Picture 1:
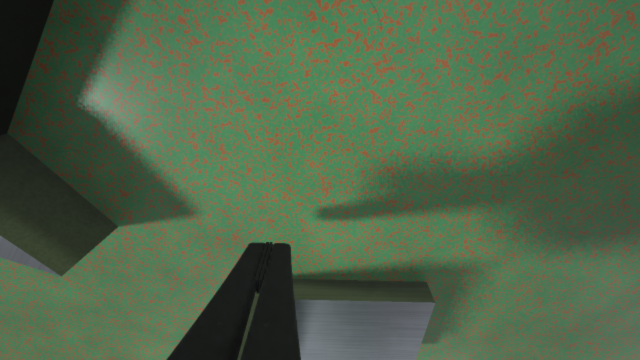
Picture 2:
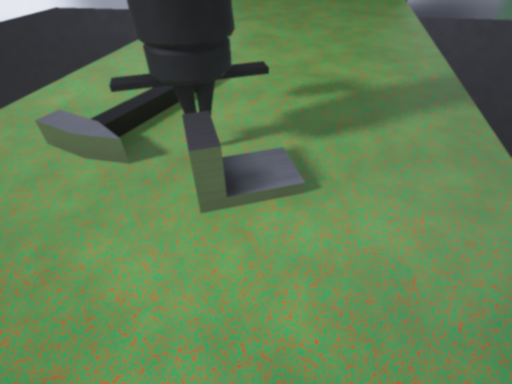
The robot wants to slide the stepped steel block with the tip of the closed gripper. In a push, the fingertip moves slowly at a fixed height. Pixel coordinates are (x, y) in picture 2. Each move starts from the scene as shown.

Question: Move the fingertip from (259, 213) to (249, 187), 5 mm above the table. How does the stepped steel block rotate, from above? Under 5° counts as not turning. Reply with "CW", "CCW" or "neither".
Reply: CCW

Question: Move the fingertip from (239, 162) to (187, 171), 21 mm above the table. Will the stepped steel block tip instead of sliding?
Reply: No.

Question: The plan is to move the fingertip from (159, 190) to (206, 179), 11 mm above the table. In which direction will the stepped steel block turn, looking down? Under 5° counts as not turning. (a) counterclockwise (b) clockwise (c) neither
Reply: c

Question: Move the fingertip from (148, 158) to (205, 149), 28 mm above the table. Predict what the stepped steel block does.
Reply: It slides, and turns clockwise by about 20° (seen from above).

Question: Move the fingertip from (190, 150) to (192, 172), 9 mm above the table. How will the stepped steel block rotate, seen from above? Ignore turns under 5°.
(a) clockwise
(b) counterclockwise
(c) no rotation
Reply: b

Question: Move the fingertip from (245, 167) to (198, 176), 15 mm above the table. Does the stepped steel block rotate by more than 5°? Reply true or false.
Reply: false

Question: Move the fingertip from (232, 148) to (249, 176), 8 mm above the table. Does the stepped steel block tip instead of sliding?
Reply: No

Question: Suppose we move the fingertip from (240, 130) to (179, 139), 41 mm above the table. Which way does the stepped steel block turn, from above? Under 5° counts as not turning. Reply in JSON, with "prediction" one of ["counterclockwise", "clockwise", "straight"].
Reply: {"prediction": "counterclockwise"}

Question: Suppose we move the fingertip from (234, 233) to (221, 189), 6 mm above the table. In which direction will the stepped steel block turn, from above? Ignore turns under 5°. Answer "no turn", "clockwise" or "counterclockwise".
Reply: clockwise
